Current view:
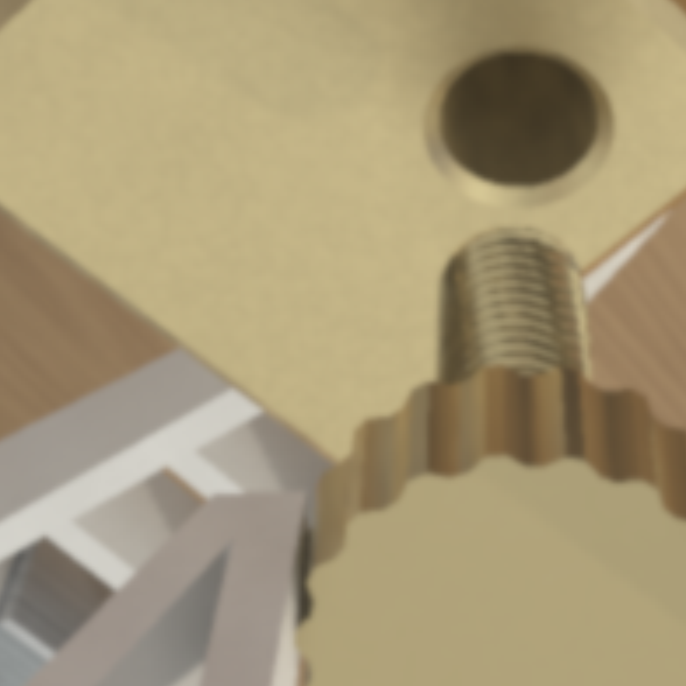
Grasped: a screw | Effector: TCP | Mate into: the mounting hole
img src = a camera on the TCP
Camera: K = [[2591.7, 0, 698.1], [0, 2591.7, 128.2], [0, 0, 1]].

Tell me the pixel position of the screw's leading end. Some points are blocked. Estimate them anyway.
(511, 288)
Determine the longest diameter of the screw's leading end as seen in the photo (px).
144 px
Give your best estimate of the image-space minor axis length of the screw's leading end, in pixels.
124 px
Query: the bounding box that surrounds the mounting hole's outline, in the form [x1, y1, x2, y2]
[439, 59, 599, 195]
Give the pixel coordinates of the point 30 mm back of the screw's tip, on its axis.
(521, 630)
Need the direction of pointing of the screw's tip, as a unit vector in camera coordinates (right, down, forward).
[-0.08, -0.43, 0.90]
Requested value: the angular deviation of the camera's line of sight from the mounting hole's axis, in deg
32°
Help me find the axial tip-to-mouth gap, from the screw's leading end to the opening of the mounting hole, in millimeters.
9.6 mm
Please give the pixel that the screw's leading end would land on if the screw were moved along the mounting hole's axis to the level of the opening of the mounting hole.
(510, 190)
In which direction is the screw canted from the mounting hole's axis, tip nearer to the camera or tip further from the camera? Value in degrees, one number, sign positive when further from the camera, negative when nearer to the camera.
6
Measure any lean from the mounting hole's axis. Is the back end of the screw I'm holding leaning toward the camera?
Yes.
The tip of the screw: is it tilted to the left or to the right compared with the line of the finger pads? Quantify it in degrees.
left, 1°
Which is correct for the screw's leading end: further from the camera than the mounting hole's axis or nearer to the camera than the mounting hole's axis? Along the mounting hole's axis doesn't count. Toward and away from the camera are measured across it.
further
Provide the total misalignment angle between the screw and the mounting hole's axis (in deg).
6°
